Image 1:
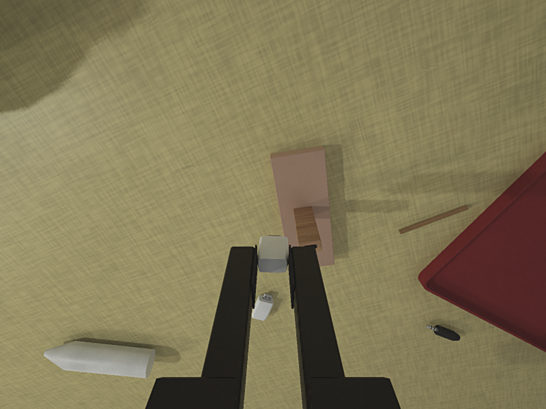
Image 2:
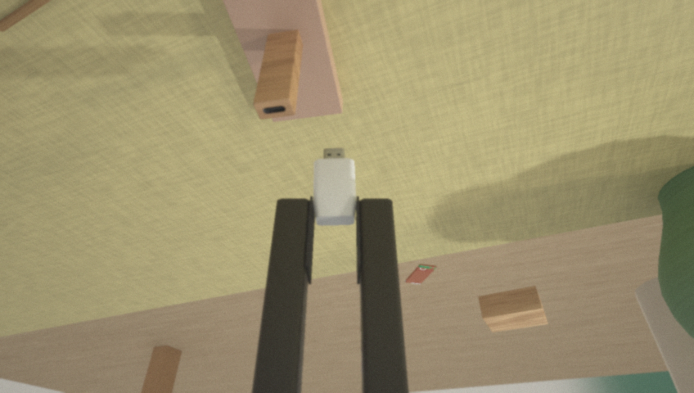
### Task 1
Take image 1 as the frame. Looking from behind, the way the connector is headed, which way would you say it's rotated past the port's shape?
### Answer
Clockwise.
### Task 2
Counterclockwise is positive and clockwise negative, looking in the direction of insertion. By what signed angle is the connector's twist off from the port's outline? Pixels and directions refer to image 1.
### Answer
-9°
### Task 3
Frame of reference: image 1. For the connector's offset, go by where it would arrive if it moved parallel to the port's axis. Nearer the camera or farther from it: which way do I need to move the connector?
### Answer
Farther from it.
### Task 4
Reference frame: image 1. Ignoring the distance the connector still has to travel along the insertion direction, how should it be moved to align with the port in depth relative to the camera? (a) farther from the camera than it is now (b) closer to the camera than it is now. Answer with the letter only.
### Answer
a
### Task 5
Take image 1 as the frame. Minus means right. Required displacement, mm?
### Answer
-21 mm
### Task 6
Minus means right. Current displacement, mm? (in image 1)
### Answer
21 mm
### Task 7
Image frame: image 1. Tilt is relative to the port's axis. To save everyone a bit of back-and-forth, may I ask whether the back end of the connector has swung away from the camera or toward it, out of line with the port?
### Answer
Toward
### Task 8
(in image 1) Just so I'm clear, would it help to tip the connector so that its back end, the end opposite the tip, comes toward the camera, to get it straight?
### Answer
No
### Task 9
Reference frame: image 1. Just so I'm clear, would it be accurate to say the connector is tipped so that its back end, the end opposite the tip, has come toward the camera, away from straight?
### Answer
Yes
